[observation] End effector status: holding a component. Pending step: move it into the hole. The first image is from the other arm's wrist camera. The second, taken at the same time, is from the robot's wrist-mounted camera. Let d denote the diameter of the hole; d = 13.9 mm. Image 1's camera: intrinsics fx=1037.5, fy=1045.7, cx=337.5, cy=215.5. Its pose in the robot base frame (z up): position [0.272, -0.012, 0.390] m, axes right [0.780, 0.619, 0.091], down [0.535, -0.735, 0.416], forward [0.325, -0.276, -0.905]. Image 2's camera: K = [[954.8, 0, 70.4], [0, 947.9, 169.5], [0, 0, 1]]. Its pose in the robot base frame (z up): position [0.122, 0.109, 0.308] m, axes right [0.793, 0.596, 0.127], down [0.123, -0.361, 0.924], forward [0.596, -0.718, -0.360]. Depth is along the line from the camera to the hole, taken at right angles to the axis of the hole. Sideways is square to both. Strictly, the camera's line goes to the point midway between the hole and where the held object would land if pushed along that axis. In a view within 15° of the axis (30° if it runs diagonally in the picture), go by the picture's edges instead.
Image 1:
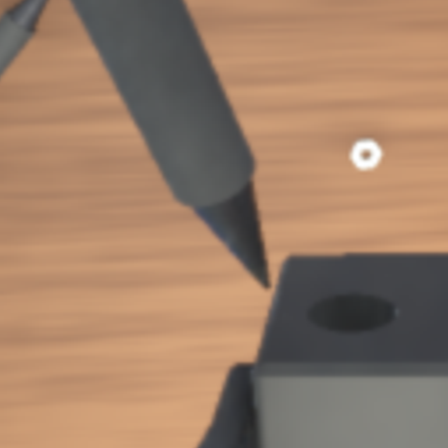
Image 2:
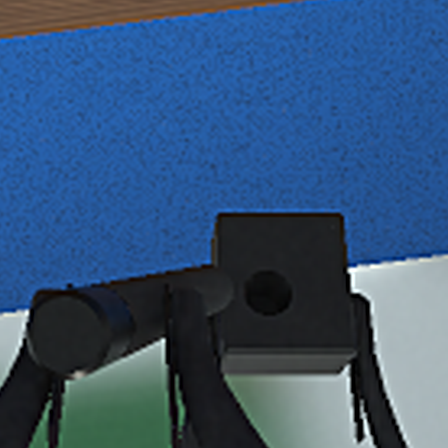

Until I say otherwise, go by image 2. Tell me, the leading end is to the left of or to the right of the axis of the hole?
left
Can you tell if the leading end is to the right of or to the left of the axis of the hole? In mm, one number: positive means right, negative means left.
-12.9
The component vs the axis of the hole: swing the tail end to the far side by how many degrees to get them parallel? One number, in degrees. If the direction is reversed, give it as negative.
25
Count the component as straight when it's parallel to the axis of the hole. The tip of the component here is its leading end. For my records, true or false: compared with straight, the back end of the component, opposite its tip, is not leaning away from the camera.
True
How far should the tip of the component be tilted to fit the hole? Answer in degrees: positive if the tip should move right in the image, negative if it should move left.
-6°
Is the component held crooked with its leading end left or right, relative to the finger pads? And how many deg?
14 deg right
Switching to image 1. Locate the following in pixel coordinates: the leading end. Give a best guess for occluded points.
[267, 286]
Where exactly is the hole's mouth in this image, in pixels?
[352, 312]
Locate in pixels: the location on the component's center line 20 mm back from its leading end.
[221, 192]
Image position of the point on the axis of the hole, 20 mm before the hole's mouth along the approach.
[348, 190]
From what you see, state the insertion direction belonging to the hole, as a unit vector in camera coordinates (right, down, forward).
[0.03, 0.94, 0.34]
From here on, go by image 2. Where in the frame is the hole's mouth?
[267, 292]
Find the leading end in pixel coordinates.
[222, 284]
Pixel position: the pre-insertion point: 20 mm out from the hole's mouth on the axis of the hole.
[276, 269]
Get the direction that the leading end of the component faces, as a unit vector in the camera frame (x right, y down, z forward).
[0.30, 0.06, 0.95]
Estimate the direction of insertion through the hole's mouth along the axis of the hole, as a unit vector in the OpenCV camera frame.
[0.06, 0.43, 0.90]
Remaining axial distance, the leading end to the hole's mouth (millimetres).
4.0 mm
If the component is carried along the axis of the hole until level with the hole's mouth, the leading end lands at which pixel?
[221, 288]
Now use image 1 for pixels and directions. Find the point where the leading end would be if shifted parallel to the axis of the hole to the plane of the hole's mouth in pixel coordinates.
[268, 309]
